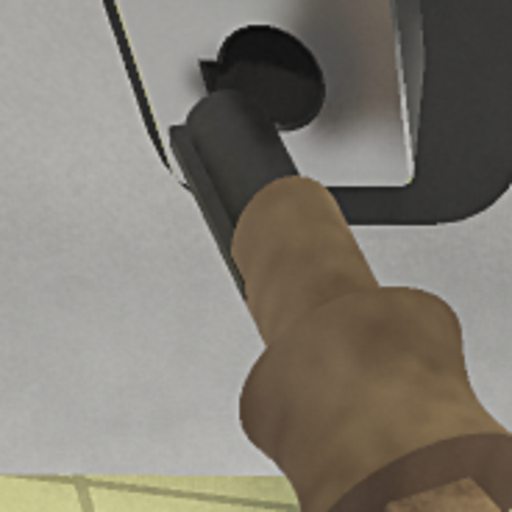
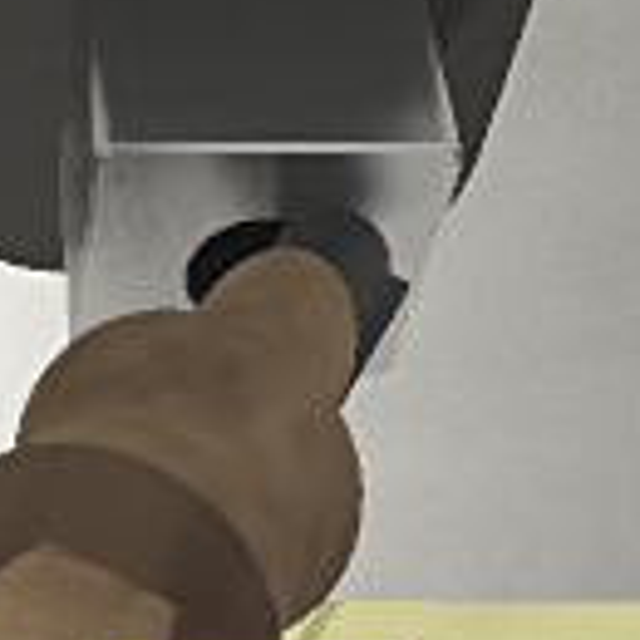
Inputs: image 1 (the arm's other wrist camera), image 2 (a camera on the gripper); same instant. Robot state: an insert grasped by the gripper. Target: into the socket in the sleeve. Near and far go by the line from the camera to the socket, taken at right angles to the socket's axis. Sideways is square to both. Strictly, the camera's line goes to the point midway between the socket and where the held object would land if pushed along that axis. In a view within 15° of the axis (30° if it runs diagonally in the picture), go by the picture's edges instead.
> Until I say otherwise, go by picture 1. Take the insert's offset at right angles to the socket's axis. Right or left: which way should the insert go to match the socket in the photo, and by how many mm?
Right, 2.5 mm

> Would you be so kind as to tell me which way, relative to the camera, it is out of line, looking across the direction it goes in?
Away from the camera

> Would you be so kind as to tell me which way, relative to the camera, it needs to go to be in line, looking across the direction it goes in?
Toward the camera

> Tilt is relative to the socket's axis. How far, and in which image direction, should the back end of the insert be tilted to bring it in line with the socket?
30° to the left

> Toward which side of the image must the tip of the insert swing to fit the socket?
Right

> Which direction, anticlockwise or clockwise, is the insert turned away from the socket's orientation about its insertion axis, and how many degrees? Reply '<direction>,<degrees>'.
clockwise,10
